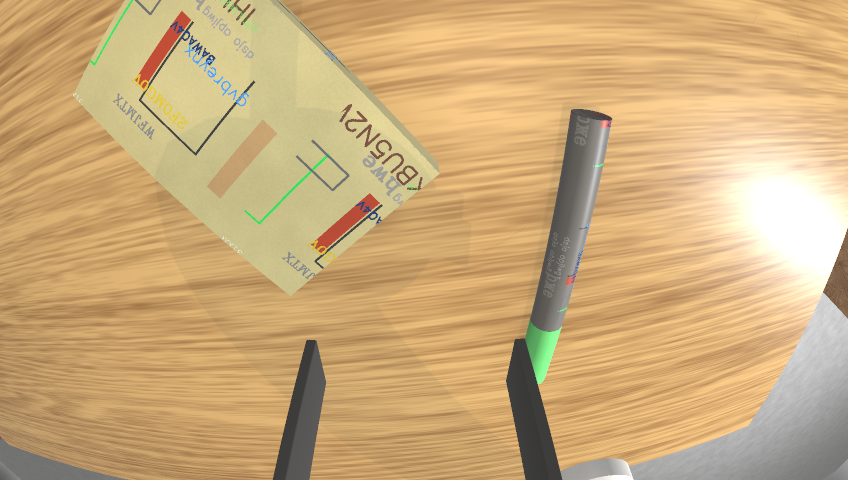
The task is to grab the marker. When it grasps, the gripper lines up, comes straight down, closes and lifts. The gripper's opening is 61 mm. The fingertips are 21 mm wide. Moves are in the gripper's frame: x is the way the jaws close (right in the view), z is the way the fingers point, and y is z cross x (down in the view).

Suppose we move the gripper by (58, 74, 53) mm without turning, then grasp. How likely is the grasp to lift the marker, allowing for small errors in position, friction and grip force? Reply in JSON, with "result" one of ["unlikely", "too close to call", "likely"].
{"result": "too close to call"}
